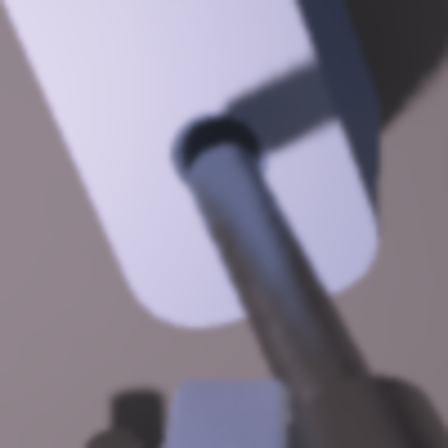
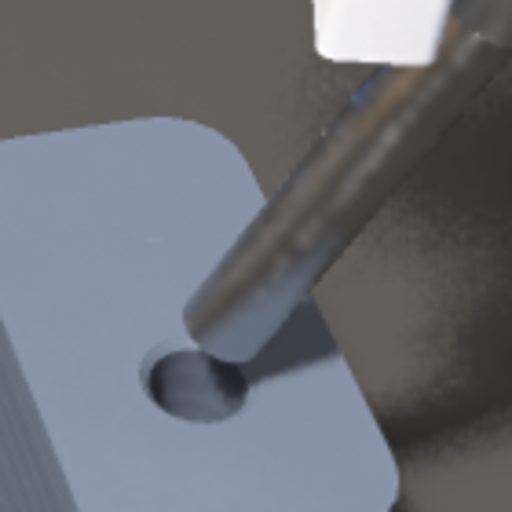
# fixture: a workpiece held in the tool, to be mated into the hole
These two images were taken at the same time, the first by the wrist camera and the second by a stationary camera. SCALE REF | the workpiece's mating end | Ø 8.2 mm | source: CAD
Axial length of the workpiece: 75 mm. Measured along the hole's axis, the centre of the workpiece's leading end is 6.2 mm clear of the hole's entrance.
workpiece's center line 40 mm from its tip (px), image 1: (328, 387)
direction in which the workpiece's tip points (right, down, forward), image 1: [-0.34, -0.40, 0.85]
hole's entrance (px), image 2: (199, 378)
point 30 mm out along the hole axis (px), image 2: (247, 152)
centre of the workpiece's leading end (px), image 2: (218, 330)
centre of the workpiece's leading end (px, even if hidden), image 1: (222, 175)
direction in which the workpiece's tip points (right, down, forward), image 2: [-0.30, 0.55, 0.78]
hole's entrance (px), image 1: (220, 156)
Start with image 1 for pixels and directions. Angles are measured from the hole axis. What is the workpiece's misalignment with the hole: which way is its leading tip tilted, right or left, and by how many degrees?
Left, 20 degrees
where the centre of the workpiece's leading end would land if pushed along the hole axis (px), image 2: (209, 374)
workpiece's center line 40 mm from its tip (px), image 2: (447, 55)
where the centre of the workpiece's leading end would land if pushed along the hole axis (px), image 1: (228, 151)
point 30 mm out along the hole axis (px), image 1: (186, 293)
